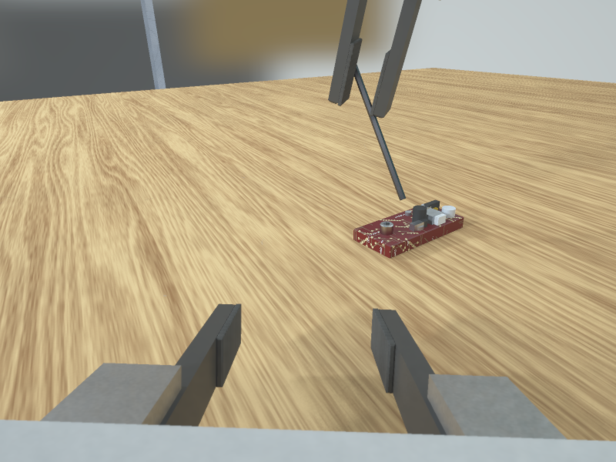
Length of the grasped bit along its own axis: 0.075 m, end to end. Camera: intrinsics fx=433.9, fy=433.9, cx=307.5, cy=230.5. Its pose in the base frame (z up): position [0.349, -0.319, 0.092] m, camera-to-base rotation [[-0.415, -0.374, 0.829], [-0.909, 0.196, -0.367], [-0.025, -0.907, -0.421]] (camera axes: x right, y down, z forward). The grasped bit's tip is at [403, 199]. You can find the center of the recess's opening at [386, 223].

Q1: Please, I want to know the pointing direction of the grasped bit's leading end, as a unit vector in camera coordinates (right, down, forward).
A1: [0.34, 0.94, 0.00]
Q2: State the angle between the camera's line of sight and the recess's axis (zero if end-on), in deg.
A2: 66
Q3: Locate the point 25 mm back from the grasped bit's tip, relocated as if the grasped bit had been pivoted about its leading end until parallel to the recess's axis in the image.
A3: [406, 152]
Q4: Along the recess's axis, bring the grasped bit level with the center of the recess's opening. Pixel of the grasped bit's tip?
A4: [401, 222]
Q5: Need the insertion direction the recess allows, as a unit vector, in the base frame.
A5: [0.00, 0.00, -1.00]
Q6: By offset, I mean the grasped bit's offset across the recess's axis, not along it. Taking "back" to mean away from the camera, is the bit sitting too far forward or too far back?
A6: too far back
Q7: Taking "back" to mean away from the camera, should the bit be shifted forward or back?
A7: forward
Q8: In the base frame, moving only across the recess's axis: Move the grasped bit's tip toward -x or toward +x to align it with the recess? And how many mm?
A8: 1.9 mm +x
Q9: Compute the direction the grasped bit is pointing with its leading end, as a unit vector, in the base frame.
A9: [-0.49, -0.13, -0.86]
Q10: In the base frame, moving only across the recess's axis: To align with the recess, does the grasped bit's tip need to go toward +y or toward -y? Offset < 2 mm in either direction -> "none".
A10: +y
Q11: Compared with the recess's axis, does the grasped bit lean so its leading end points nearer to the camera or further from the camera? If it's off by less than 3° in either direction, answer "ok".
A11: nearer
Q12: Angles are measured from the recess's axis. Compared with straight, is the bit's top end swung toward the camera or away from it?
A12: The top end is swung away from the camera.
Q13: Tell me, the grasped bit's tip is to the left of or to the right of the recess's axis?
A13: right
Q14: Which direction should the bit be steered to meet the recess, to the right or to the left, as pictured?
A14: It should be steered to the left.
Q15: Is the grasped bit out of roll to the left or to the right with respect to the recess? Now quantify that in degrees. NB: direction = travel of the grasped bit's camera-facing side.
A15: Can't tell exactly from this view: probably between 6° left and 62° right. A closer look or another angle would help.
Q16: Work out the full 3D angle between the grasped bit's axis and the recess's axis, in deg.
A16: 31
